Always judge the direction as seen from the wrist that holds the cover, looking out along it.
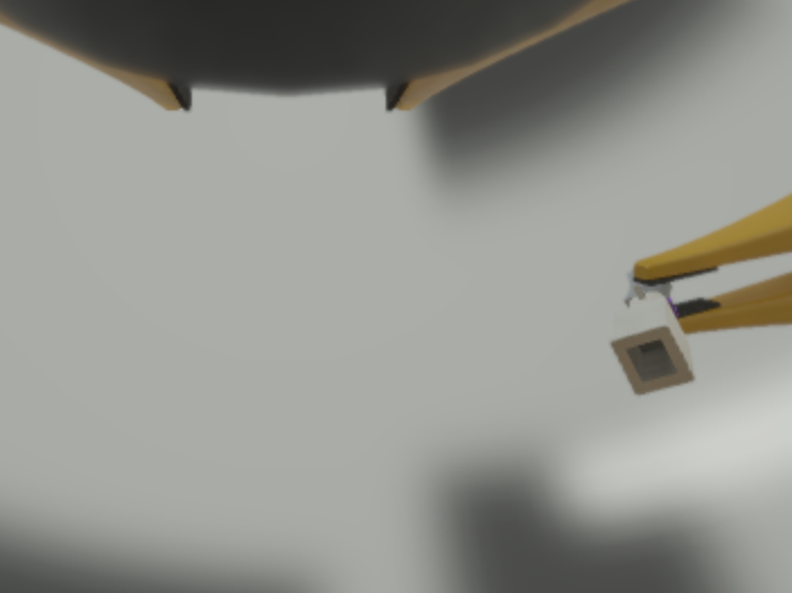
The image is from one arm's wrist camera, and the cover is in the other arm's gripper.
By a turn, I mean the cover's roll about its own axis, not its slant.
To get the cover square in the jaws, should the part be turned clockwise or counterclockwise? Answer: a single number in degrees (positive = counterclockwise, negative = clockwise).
23.2
